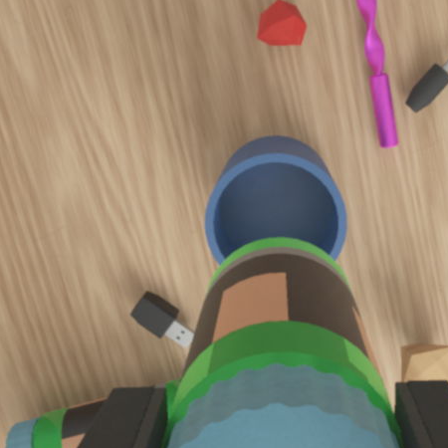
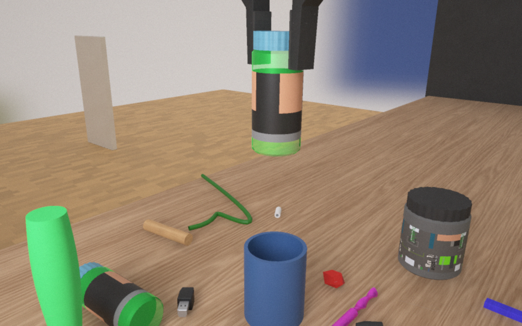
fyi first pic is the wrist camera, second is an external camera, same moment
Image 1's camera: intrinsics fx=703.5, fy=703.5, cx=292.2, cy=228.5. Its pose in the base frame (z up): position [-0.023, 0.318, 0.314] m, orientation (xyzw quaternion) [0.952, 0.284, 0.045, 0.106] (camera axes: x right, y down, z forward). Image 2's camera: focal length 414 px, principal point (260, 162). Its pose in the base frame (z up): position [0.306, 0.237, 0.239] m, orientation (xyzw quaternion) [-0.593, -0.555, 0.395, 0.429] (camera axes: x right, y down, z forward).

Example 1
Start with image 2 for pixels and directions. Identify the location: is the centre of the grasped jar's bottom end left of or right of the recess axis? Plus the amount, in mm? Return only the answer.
1.2 mm left
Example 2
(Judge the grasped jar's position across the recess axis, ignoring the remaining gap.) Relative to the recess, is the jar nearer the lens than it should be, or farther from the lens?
Nearer
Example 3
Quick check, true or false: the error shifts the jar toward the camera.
True
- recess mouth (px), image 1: (276, 224)
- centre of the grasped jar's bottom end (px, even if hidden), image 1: (279, 307)
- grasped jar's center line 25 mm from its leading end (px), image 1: (280, 346)
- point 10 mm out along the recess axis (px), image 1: (276, 230)
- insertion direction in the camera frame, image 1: [-0.02, -0.23, 0.97]
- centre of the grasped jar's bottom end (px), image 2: (275, 149)
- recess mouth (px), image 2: (275, 246)
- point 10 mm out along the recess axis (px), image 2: (275, 235)
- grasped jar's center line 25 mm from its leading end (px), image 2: (276, 117)
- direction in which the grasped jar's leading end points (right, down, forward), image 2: [-0.01, 0.95, 0.32]
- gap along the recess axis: 83.1 mm
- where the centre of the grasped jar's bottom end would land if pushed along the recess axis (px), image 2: (273, 247)
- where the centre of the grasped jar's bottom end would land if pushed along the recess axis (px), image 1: (277, 230)
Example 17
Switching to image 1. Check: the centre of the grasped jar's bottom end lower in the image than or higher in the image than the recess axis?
lower
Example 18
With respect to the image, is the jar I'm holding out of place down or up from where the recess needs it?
down
